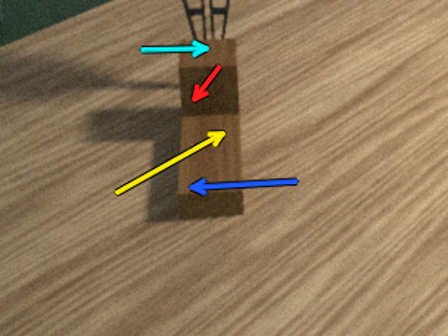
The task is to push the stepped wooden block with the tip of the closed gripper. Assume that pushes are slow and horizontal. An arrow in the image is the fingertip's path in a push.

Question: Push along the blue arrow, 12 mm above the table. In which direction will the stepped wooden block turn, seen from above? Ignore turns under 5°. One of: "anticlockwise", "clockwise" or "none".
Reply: clockwise

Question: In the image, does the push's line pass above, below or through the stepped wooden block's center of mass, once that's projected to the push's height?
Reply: Below it

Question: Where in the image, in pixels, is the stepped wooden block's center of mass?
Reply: (210, 118)
